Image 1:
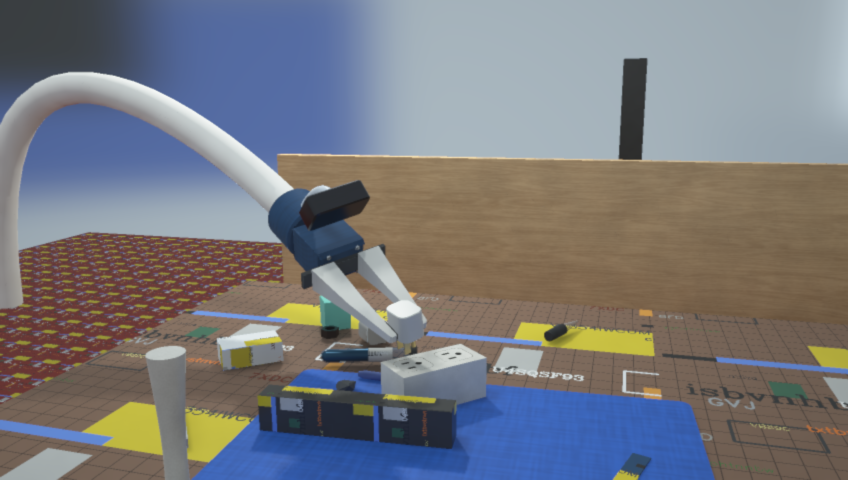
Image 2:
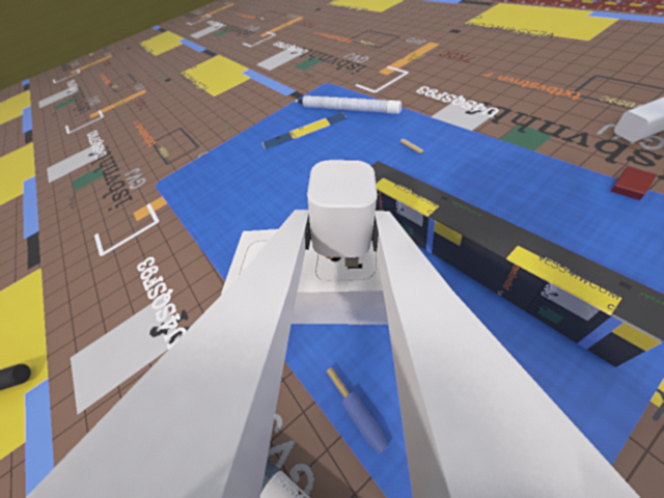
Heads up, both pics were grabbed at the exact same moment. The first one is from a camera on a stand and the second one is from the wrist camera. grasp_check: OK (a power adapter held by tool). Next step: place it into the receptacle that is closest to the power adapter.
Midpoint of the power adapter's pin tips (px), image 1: [408, 348]
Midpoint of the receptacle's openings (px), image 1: [413, 364]
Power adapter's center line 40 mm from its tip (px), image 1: [404, 312]
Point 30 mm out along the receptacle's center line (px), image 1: [412, 334]
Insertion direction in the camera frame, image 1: [0.01, 0.98, 0.21]
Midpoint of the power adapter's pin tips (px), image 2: [340, 256]
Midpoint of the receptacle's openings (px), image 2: [346, 256]
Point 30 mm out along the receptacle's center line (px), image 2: [336, 219]
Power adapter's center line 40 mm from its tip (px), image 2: [342, 188]
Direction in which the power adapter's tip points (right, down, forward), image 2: [0.00, 0.69, 0.73]
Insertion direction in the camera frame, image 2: [0.19, 0.60, 0.78]
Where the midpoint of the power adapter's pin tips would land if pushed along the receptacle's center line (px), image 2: [345, 270]
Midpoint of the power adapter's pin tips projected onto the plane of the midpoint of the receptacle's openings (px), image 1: [408, 361]
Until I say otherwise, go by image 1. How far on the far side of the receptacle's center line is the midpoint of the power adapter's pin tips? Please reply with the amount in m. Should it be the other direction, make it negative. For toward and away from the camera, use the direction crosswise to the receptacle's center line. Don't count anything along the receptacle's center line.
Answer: +0.008
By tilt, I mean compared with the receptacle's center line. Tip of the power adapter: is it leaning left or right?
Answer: Right.
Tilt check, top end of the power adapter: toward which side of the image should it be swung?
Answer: Right
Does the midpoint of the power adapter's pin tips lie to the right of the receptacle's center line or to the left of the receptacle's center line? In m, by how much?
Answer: Left, 0.004 m
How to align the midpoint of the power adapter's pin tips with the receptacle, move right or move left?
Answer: Right
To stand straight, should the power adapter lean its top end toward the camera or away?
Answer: away
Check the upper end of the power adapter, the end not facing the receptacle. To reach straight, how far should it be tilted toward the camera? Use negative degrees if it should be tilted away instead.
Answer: -11°
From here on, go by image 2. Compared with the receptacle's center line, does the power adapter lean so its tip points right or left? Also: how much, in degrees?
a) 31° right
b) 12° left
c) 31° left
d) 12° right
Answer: b
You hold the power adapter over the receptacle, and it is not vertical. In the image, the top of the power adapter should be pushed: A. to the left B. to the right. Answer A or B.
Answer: A
